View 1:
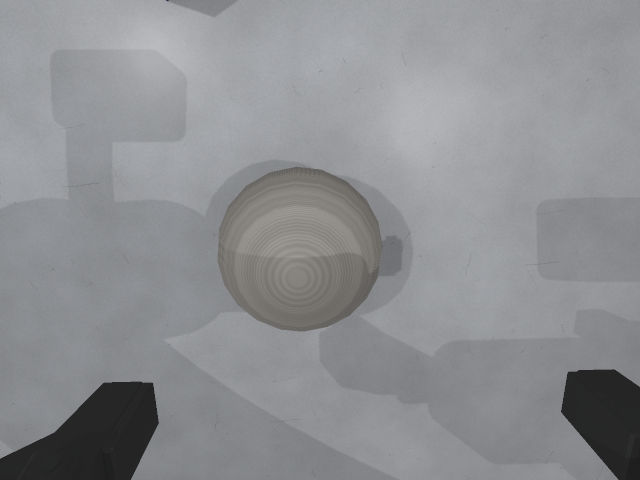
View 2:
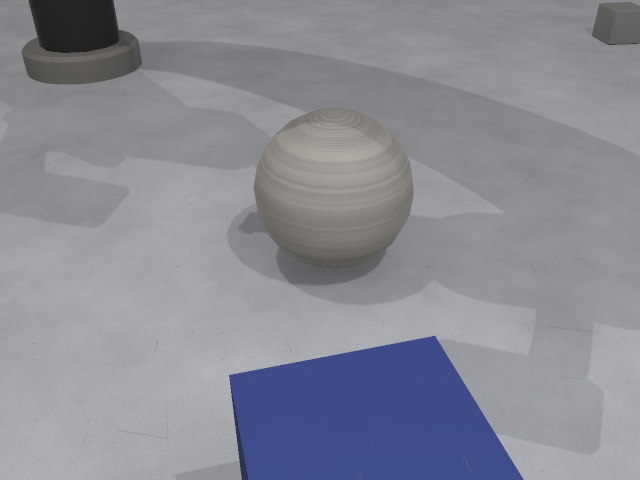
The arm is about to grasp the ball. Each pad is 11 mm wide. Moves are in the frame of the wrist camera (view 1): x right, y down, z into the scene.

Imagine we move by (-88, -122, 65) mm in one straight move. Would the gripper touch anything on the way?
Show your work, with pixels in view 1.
Path of the gripper's tip: (361, 396) to (108, 3)
Height above the table: 120 mm to 22 mm
Nothing is in the way.
Answer: No.

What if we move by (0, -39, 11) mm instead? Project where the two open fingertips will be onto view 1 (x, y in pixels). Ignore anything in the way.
(173, 225) and (538, 218)

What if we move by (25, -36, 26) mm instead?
(284, 236) and (599, 230)
